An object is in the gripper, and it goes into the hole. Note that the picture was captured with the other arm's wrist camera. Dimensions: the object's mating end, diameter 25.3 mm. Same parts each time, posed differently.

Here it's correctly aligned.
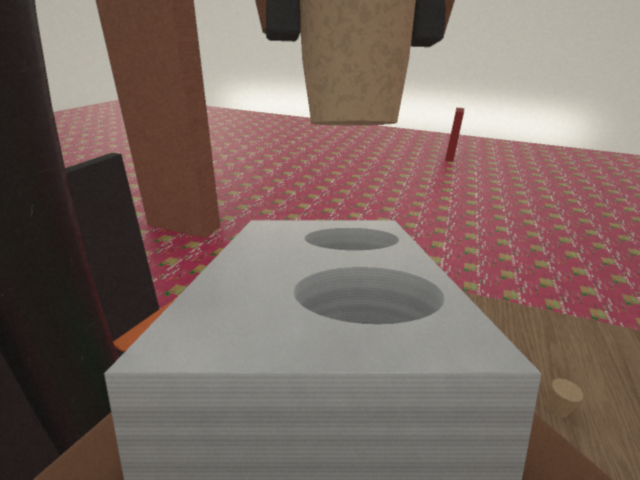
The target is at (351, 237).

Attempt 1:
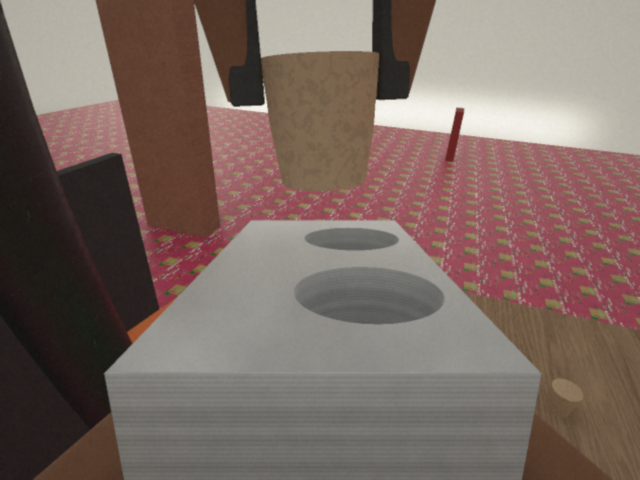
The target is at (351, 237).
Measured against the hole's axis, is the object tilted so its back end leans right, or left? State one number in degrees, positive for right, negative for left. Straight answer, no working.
-1.7
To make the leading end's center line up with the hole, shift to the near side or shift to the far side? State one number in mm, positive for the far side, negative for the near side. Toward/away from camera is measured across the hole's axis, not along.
+0.9
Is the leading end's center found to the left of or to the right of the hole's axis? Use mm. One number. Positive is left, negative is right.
+7.4
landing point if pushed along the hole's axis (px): (324, 238)
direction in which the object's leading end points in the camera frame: [0.04, 0.91, 0.40]

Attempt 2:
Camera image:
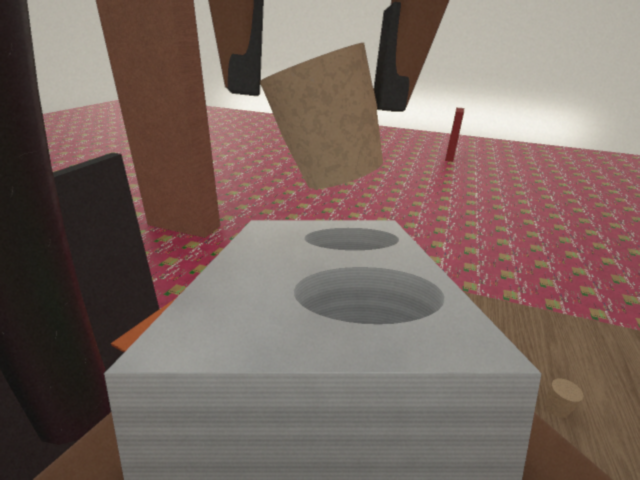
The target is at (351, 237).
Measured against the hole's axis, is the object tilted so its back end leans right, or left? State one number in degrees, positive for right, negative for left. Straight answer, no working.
-17.7
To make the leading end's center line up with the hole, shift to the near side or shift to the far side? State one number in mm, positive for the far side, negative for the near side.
-5.6
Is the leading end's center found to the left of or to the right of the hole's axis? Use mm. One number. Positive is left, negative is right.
+2.1
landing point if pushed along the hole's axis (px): (343, 232)
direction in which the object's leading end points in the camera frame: [0.31, 0.86, 0.39]

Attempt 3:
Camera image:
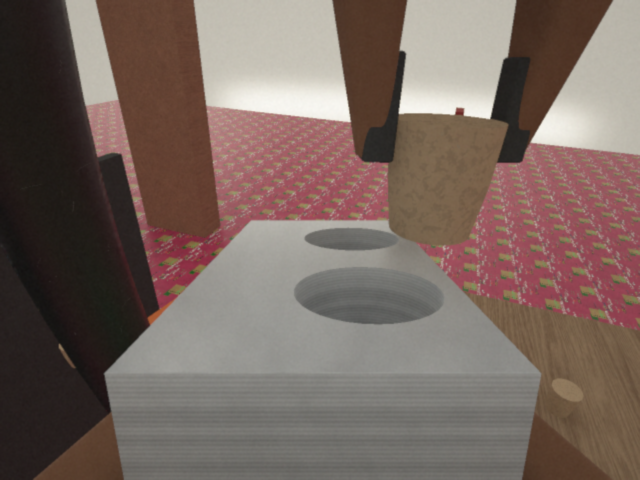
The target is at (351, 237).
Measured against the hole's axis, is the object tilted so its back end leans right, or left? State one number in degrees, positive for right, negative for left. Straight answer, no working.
+4.1
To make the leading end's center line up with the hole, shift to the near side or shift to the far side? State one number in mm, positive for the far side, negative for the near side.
-5.3
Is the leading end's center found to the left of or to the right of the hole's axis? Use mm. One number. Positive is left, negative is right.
-20.5
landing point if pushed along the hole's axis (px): (427, 236)
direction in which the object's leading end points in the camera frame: [-0.04, 0.89, 0.45]

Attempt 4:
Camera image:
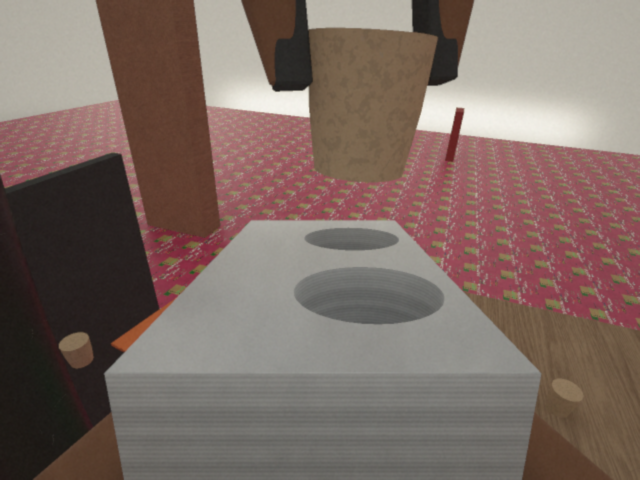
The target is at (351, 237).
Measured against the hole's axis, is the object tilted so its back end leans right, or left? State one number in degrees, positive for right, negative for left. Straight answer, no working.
+4.2
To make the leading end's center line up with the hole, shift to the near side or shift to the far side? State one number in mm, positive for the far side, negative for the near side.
+5.8
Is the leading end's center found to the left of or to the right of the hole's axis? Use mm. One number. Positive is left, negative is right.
-1.3
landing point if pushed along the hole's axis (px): (356, 243)
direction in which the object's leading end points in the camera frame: [-0.06, 0.89, 0.45]
